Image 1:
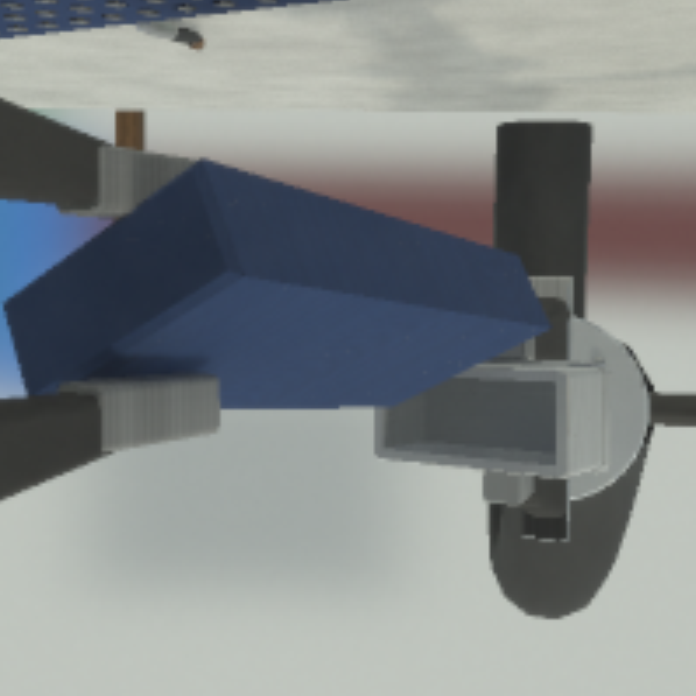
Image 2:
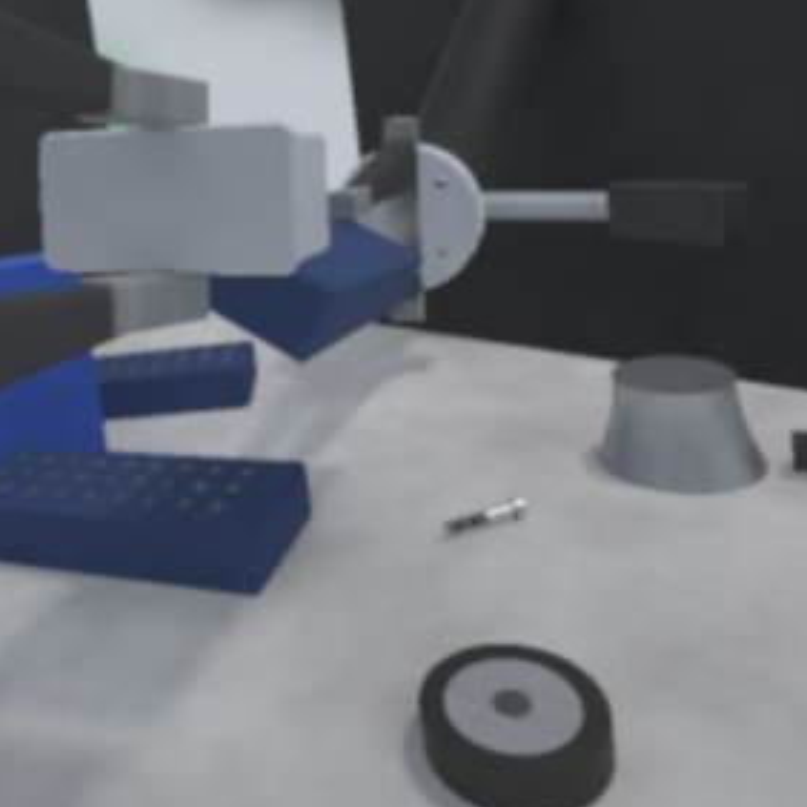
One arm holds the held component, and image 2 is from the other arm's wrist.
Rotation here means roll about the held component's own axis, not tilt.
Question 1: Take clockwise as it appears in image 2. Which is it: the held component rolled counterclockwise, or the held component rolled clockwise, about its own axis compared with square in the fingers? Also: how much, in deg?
Clockwise, 27°

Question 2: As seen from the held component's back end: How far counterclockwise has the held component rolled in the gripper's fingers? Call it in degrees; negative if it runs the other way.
27
